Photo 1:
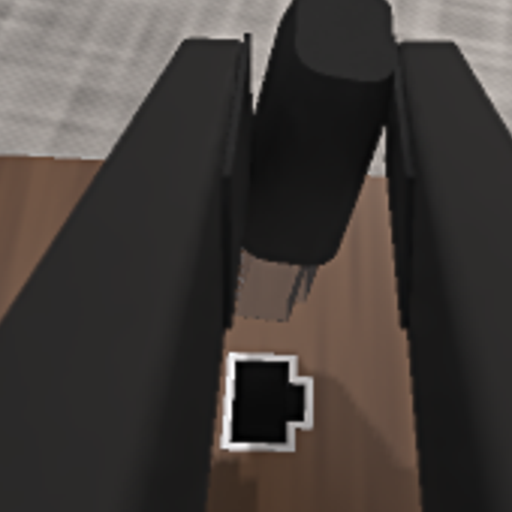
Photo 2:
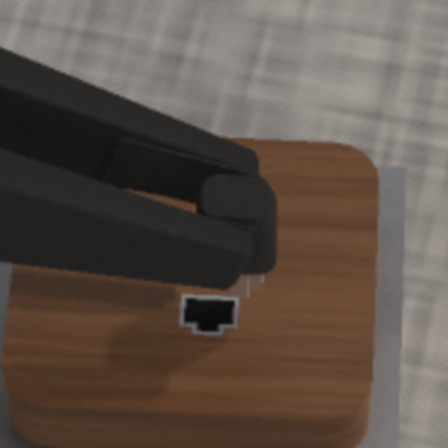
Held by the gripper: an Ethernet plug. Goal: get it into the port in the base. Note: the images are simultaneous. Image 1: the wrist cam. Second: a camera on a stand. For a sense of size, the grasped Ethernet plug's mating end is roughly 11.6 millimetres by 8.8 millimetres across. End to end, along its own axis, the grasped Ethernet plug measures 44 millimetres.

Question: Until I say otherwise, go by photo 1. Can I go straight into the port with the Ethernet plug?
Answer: No. Tilt the Ethernet plug's top 8° to the left, pivoting on its lower end. Shift the Ethernet plug 1.2 mm to the right and 7.4 mm toward the viewer. Then push it straight in.

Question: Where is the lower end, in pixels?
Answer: (263, 282)

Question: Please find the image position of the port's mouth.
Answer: (260, 400)

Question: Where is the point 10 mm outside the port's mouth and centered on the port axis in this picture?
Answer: (265, 354)

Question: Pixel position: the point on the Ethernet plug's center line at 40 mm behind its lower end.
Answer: (336, 57)

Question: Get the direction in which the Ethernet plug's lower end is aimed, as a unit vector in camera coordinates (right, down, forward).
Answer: [-0.26, 0.76, 0.59]

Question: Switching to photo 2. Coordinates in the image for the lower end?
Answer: (239, 277)

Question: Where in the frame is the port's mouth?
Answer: (209, 311)

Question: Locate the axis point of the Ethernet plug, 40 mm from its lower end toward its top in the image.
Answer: (236, 204)

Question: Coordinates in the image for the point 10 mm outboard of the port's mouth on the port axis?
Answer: (208, 289)

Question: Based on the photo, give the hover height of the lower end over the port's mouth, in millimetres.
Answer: 14.7 mm

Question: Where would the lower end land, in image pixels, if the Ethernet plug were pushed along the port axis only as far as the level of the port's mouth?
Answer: (239, 309)

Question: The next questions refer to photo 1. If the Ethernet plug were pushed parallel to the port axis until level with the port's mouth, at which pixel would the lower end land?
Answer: (256, 352)
